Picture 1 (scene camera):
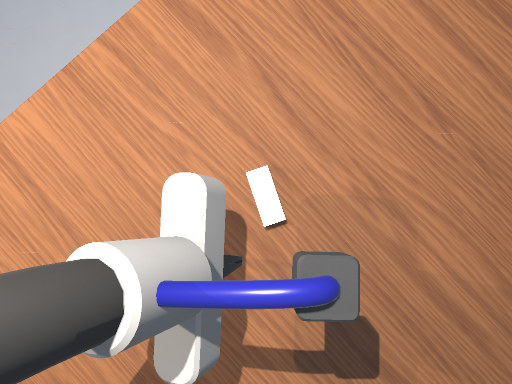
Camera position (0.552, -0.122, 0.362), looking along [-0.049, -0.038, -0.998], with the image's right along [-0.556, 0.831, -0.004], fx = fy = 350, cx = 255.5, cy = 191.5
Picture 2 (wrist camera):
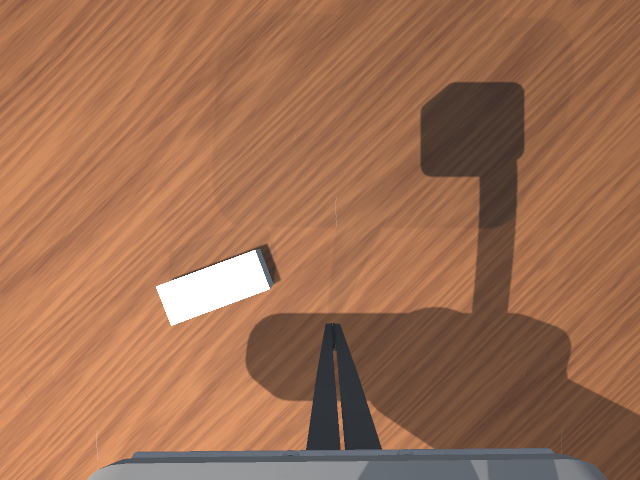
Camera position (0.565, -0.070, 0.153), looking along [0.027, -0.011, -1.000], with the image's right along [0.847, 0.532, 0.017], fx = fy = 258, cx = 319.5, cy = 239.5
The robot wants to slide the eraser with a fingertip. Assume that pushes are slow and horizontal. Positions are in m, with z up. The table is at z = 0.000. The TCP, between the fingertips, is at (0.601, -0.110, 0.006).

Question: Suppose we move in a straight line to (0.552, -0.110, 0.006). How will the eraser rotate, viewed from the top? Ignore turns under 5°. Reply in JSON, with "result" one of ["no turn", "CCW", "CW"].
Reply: {"result": "CCW"}
